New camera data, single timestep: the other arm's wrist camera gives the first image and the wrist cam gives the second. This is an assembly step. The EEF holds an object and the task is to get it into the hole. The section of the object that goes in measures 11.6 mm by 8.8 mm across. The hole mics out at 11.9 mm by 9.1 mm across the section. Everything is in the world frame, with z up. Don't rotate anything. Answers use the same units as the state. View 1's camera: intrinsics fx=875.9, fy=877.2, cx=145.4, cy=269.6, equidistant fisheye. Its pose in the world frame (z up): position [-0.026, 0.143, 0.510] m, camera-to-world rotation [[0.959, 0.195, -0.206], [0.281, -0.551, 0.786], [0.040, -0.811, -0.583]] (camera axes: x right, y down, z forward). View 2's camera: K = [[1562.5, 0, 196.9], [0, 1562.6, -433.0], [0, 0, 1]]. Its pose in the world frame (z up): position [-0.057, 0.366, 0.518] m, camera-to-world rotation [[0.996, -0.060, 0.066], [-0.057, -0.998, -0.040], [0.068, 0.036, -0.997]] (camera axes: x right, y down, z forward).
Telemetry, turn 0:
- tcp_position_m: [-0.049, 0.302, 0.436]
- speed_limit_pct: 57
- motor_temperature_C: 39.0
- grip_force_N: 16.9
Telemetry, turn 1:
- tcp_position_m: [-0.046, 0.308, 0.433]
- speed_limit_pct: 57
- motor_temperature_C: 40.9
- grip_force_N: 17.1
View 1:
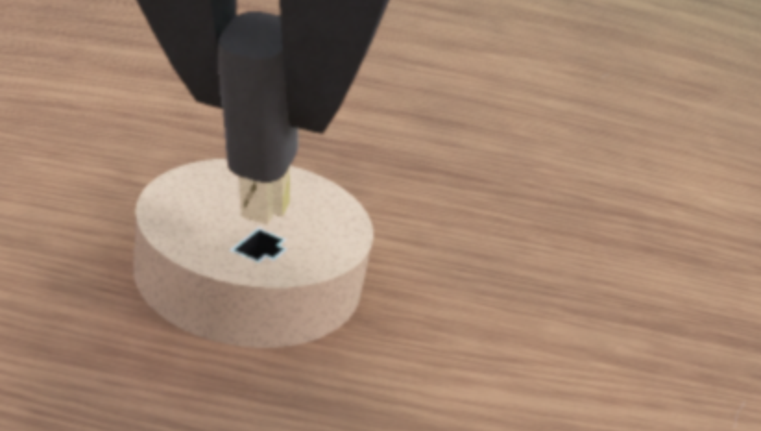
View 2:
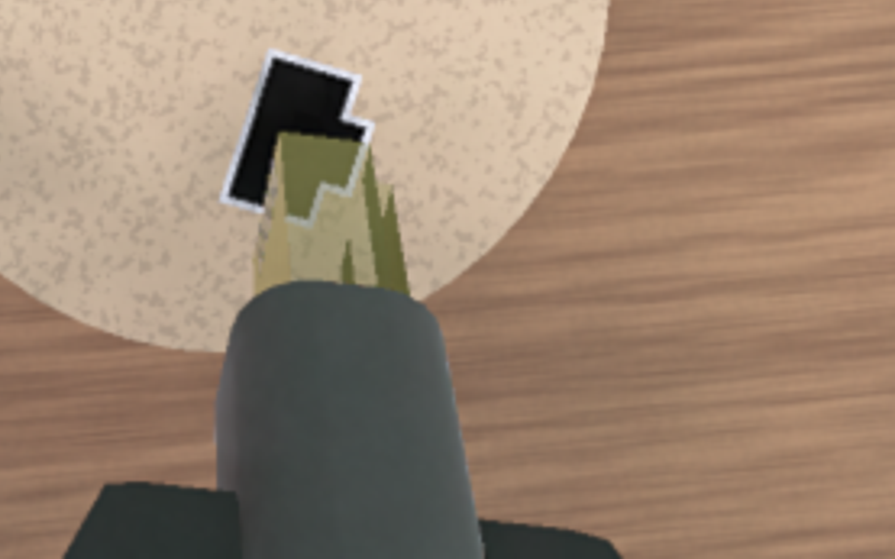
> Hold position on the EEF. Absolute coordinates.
[-0.046, 0.308, 0.433]

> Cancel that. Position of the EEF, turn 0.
[-0.049, 0.302, 0.436]
